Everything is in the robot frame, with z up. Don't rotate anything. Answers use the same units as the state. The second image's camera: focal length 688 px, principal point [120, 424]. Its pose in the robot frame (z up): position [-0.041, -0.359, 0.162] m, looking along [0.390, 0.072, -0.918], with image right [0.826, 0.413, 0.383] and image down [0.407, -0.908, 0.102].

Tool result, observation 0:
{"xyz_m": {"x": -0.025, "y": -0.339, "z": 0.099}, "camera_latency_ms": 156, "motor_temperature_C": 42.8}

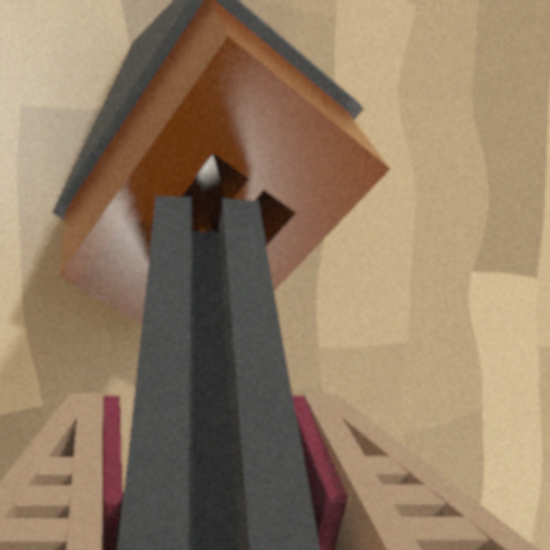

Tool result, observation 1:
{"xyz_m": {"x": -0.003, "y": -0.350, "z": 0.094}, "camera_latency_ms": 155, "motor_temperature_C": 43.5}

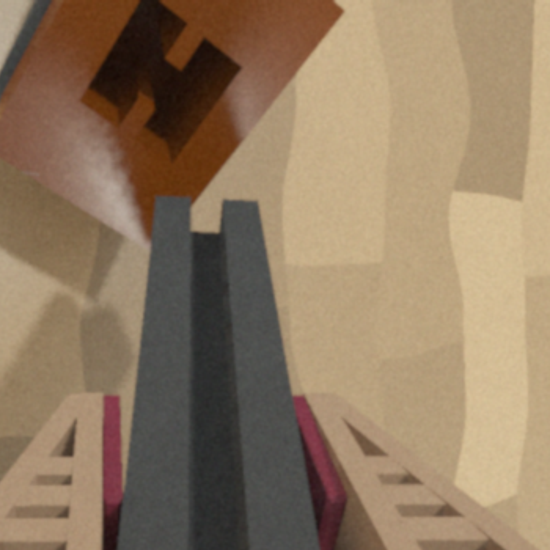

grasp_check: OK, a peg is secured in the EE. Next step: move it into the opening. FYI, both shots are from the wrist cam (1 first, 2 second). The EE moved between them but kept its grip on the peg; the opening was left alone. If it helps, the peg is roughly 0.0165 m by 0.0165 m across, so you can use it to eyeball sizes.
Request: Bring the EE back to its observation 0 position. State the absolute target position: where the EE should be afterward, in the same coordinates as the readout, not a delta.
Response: {"x": -0.025, "y": -0.339, "z": 0.099}
